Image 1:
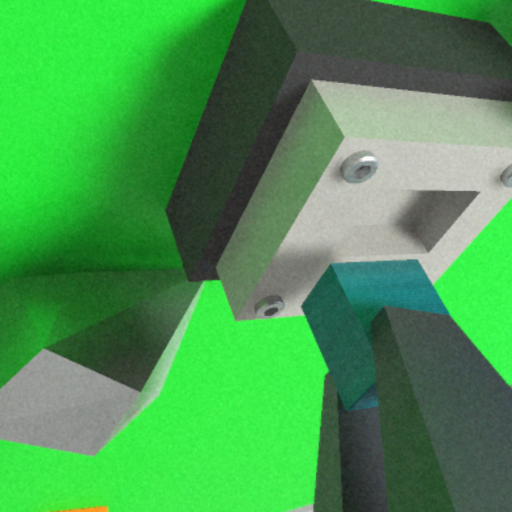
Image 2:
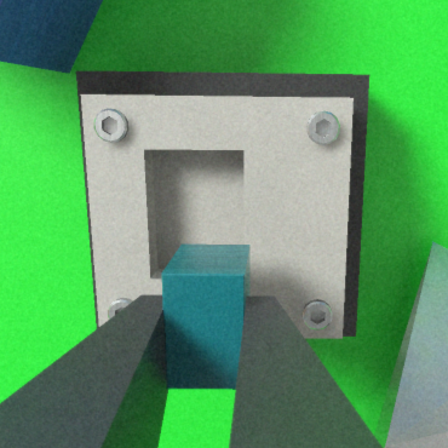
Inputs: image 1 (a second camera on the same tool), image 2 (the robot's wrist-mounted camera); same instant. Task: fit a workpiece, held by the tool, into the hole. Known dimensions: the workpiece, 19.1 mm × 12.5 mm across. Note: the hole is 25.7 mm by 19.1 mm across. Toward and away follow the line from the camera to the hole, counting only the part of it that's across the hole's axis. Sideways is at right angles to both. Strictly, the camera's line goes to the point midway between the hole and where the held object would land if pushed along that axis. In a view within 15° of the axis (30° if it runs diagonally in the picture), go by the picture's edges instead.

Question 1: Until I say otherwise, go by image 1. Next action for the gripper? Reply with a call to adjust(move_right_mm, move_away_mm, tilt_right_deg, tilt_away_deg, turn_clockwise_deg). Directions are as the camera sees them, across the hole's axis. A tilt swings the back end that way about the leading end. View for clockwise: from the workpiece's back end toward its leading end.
adjust(12.4, 6.0, 0, 0, 0)
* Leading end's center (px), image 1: x=358, y=281
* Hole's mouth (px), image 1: x=404, y=224
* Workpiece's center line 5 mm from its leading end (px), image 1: x=370, y=304
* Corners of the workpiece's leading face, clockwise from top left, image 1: x=330, y=261, x=417, y=258, x=383, y=298, x=300, y=304
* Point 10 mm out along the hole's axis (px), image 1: x=428, y=265
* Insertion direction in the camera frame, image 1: [-0.31, -0.76, 0.57]
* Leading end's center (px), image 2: x=216, y=293
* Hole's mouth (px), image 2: x=195, y=216
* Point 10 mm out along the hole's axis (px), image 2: x=188, y=226
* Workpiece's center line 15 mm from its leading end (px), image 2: x=208, y=320
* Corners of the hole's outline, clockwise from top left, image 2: x=143, y=149, x=243, y=150, x=244, y=279, x=150, y=278
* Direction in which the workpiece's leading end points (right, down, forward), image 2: [-0.01, -0.29, 0.96]
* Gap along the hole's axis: 9.4 mm
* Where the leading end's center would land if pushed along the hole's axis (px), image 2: x=221, y=280
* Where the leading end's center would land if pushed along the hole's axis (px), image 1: x=338, y=241
